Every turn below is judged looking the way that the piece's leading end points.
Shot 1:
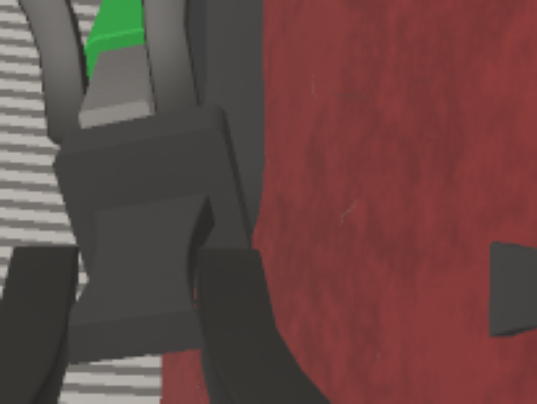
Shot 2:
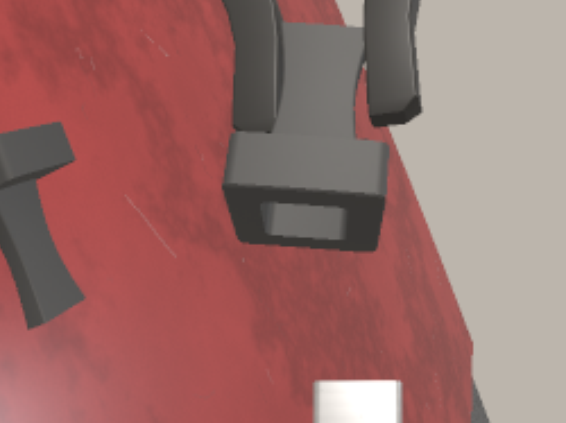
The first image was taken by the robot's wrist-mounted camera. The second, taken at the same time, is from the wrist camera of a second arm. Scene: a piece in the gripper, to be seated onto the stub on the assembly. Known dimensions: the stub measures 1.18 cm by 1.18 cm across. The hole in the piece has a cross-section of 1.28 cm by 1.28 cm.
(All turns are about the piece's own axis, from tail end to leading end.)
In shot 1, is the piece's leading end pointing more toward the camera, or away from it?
away

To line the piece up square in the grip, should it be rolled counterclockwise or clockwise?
clockwise

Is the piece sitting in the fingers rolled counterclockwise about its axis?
yes
